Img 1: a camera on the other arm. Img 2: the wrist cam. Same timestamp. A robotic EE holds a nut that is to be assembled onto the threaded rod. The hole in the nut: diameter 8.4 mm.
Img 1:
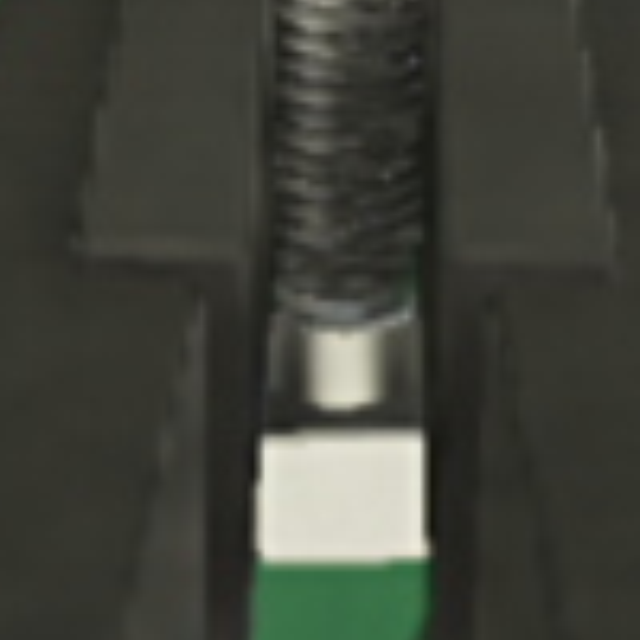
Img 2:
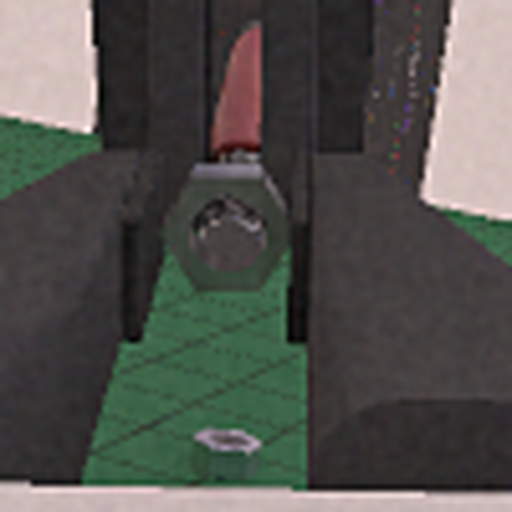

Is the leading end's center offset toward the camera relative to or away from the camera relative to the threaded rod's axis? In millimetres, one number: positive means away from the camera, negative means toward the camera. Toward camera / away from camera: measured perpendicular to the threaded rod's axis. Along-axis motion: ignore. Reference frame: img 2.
-3.9

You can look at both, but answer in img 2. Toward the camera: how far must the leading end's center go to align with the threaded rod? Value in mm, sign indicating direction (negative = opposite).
-3.9

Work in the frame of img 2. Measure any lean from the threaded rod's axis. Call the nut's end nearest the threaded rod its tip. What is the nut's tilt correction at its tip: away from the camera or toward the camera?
The tip needs 3° toward the camera.

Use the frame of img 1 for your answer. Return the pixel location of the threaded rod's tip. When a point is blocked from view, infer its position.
(344, 285)

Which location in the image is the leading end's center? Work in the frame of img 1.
(341, 349)

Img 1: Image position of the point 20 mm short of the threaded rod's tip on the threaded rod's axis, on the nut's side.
(338, 607)

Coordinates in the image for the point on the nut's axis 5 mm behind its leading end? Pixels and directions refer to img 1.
(345, 437)

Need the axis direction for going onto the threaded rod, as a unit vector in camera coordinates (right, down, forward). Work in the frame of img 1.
[0.02, -0.84, -0.54]

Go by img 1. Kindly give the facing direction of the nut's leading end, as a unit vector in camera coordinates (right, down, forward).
[-0.02, -0.86, -0.50]

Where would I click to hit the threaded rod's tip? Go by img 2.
(229, 250)

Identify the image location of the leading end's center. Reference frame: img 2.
(228, 219)

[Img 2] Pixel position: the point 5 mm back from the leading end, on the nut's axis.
(228, 230)

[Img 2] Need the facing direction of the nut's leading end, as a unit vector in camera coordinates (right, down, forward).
[-0.01, -0.25, 0.97]

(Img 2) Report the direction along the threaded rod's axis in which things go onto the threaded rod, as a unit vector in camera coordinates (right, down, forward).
[0.04, -0.29, 0.96]

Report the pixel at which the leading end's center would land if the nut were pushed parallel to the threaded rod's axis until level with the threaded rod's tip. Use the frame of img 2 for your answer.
(228, 217)

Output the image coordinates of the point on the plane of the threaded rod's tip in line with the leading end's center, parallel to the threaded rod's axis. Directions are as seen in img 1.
(341, 338)
